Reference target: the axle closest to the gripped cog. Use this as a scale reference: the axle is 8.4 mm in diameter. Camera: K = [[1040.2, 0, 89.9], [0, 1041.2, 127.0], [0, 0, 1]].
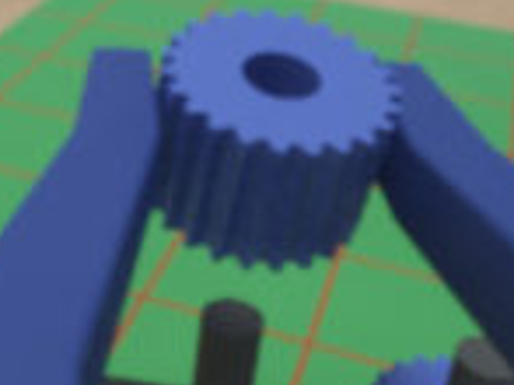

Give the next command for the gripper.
Swing the gripped cog's top 5° to the left and 11° away from the viewer, pivoting on its leading end. Then push it straight on.
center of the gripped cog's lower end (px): (250, 191)
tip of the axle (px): (232, 317)
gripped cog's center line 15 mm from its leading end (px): (276, 94)
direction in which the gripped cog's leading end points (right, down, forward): [-0.10, 0.77, 0.63]
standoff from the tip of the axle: 19.2 mm
